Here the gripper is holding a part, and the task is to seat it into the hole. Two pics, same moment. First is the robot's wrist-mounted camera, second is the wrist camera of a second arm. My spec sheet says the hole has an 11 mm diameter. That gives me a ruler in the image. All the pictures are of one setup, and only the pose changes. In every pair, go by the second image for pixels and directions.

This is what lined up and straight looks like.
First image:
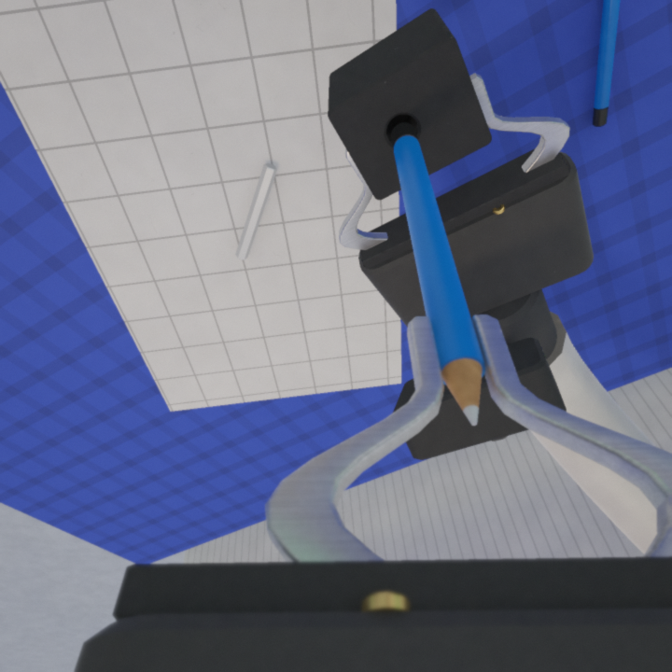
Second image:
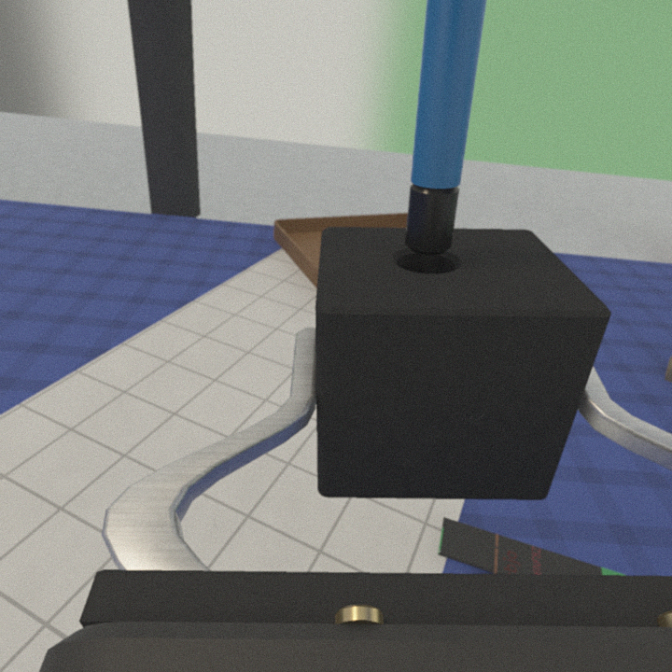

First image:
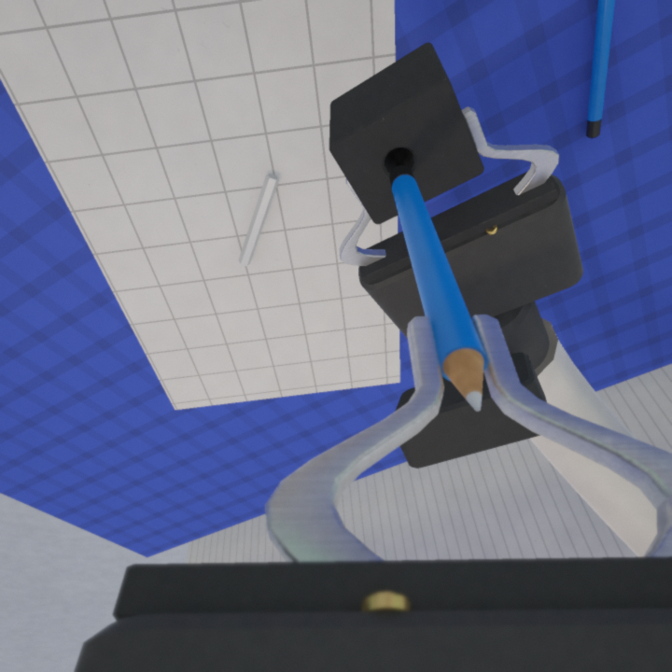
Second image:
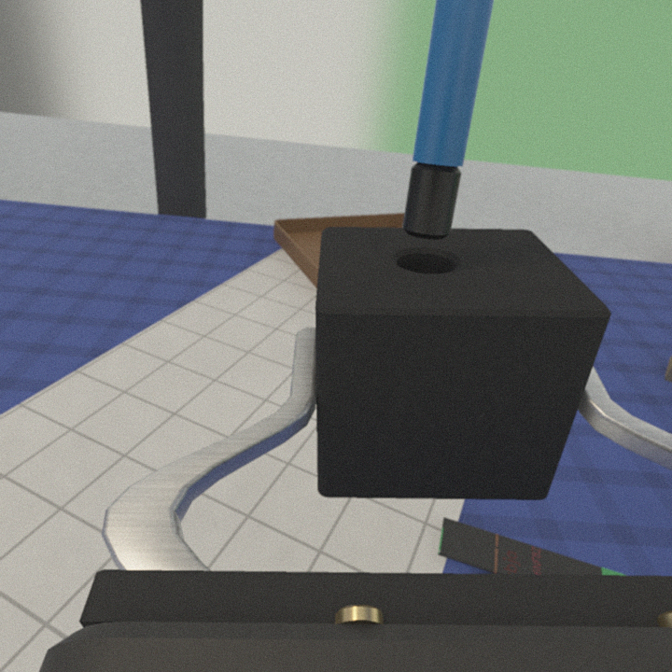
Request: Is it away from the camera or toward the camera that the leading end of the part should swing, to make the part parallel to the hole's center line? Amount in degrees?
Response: away, 10°
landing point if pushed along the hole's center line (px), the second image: (422, 264)

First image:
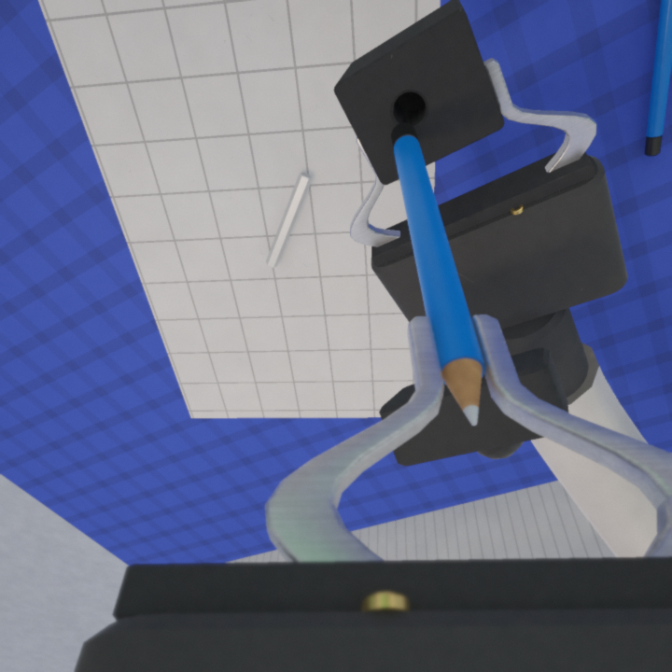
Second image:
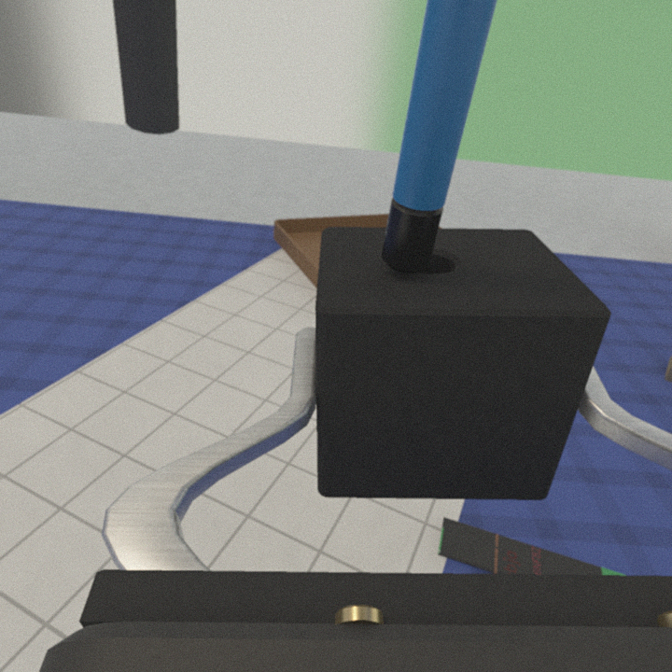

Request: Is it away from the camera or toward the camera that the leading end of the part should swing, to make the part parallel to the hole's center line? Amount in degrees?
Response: toward, 8°
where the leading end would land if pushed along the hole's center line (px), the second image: (403, 271)

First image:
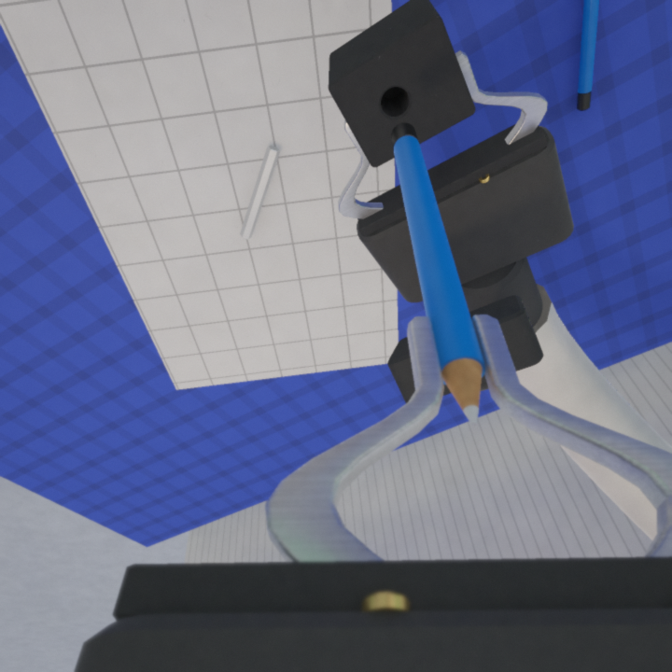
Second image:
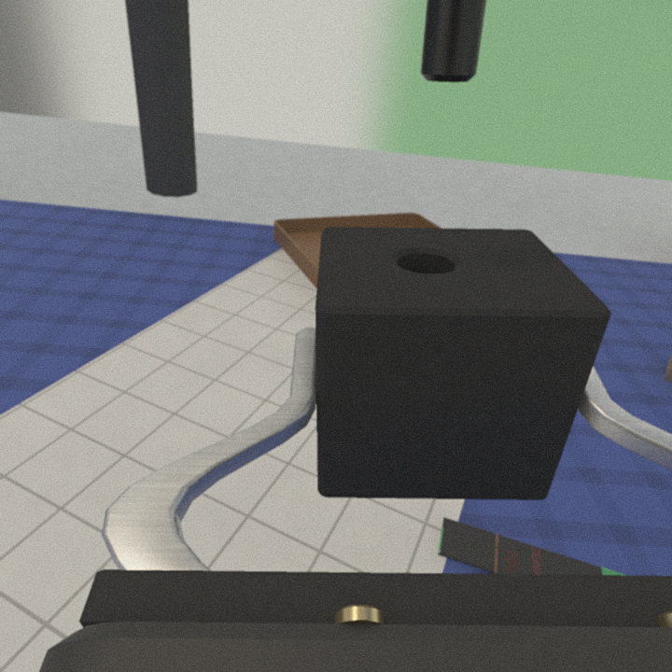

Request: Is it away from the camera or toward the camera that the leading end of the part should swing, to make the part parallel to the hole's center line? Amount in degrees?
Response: 0°
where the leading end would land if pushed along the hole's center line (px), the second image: (426, 260)

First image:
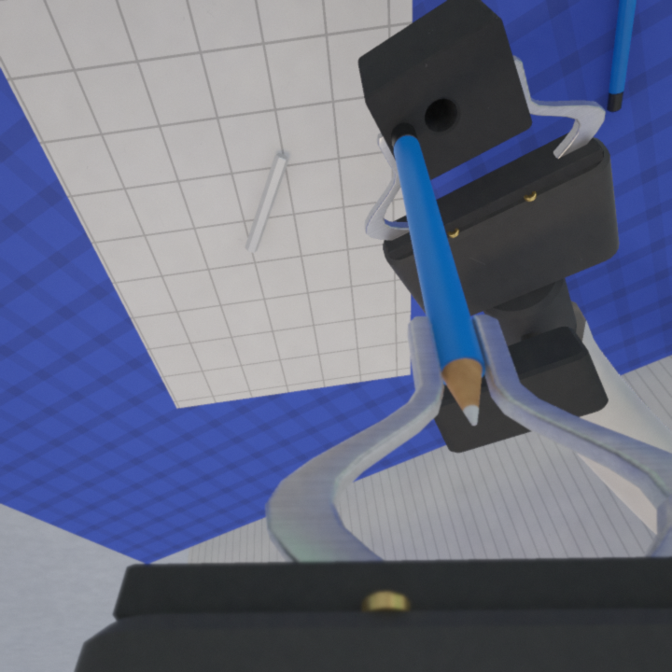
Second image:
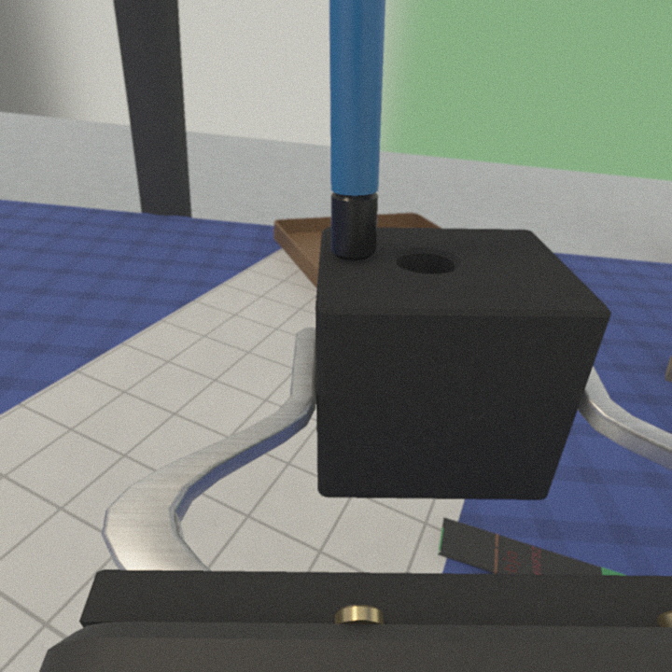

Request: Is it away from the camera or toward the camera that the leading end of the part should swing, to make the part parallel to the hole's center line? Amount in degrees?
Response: away, 2°
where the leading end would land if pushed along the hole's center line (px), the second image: (353, 255)
